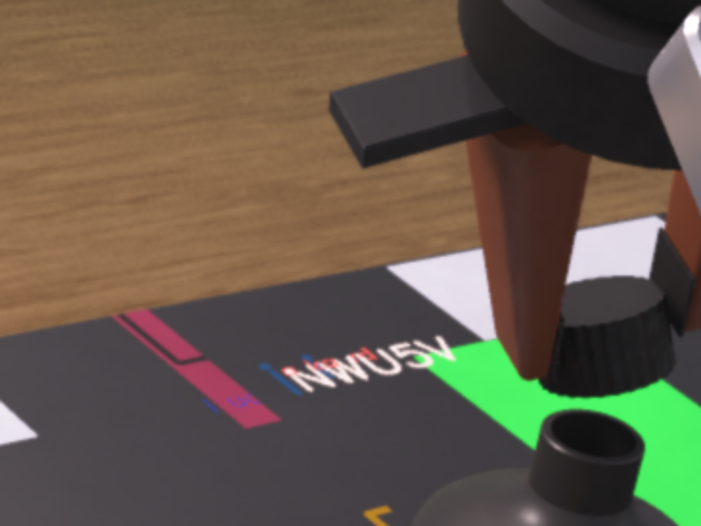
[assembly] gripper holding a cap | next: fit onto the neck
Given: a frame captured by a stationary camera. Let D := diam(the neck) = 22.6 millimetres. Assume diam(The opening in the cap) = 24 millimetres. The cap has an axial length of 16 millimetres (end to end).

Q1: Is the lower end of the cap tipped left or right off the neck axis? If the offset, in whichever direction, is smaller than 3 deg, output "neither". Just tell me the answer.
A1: right
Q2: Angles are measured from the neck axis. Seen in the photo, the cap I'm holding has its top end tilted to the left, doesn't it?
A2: Yes
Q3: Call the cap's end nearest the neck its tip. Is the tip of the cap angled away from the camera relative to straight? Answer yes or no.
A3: no
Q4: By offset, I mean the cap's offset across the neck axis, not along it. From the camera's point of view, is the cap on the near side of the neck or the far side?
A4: The far side.
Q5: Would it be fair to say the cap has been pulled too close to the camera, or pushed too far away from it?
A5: pushed
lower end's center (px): (607, 371)
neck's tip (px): (593, 434)
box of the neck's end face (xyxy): [543, 408, 644, 461]
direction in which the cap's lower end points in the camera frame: [0.15, 0.93, 0.33]
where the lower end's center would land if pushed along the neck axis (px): (593, 427)
